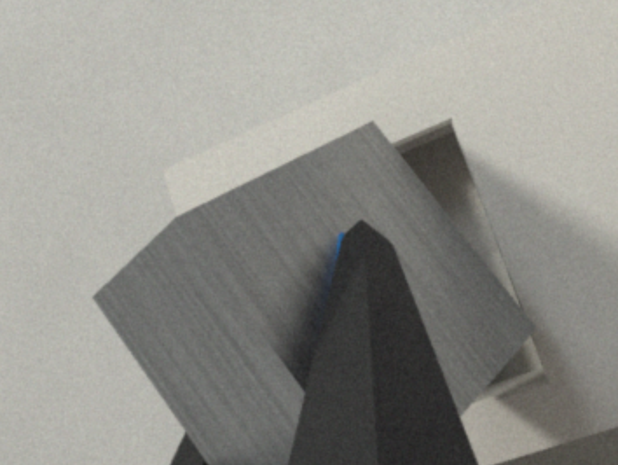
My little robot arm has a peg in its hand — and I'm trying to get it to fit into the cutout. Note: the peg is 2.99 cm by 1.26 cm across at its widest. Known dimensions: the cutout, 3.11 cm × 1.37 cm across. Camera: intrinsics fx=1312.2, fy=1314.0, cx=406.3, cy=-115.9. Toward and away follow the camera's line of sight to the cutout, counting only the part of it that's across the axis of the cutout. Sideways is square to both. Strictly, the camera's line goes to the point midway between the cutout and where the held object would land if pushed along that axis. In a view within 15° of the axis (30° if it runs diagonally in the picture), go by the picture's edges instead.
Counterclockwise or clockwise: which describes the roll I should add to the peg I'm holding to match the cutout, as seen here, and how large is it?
Clockwise, 17°.
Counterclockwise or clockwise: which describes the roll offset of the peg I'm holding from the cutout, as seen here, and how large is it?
Counterclockwise, 17°.
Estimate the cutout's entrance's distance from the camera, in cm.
16.4 cm
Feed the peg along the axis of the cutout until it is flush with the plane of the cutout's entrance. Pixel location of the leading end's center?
(434, 246)
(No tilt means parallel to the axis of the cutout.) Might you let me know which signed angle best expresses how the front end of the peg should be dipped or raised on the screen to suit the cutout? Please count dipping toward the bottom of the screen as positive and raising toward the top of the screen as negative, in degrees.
+8°
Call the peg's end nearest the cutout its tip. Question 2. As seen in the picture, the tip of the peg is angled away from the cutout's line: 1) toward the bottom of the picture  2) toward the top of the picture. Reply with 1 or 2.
2
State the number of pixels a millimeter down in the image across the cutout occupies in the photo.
8.7
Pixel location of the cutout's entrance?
(447, 266)
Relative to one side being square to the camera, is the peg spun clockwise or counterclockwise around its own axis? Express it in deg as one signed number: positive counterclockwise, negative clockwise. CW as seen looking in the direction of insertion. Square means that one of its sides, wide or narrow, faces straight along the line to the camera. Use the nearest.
3
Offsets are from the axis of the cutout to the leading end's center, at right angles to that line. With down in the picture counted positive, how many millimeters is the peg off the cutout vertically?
-2.7 mm
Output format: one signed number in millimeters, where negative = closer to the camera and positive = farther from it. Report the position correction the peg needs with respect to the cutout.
-0.8
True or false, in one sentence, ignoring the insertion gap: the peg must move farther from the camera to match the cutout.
False, it must not move farther from the camera.
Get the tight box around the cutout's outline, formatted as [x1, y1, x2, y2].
[358, 123, 545, 412]
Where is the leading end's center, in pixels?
(416, 253)
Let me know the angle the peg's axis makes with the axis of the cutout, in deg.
8°
